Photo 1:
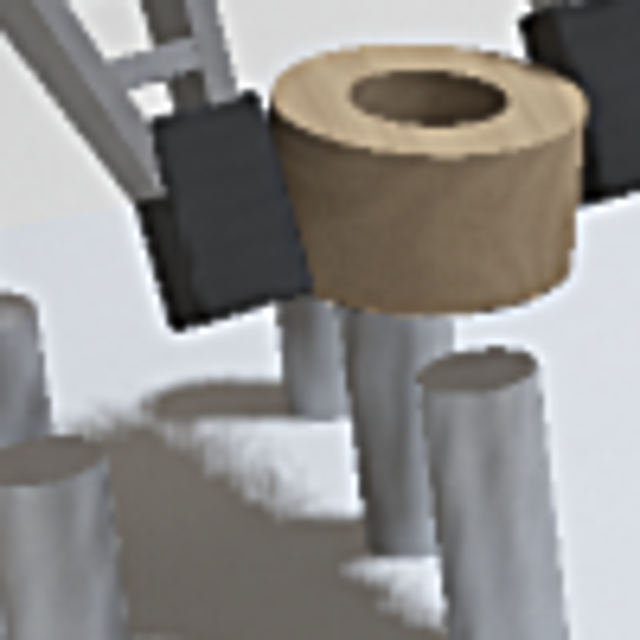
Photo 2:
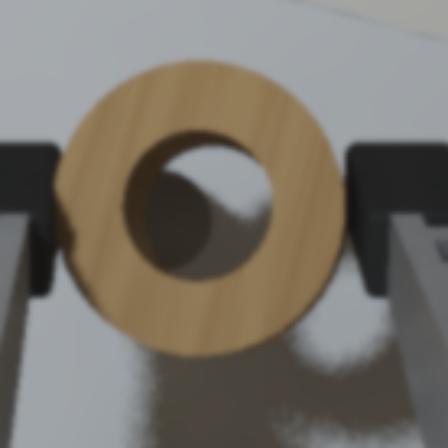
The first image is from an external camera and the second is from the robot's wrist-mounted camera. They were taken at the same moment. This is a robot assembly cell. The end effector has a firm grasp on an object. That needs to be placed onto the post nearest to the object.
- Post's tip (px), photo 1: (478, 370)
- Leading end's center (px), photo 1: (417, 257)
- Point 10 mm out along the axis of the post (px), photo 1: (464, 249)
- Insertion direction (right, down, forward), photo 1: [0.07, 0.96, 0.26]
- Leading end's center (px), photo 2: (213, 216)
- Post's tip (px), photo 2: (162, 220)
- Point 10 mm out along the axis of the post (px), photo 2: (163, 225)
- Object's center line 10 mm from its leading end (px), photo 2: (200, 207)
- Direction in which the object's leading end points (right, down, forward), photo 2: [0.13, 0.22, 0.97]
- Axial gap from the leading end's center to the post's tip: 11 mm
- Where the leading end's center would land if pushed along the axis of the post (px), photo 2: (208, 211)
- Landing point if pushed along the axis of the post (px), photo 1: (433, 389)
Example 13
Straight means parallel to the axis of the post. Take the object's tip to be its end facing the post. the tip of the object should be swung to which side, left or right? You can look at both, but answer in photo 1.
right
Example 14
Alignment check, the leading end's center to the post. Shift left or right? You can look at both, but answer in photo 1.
Right
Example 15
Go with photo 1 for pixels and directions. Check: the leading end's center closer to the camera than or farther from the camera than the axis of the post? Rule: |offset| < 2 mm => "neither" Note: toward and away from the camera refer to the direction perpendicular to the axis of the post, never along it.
Closer
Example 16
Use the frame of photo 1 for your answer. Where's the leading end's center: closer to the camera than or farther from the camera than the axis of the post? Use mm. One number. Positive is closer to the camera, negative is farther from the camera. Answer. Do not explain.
3
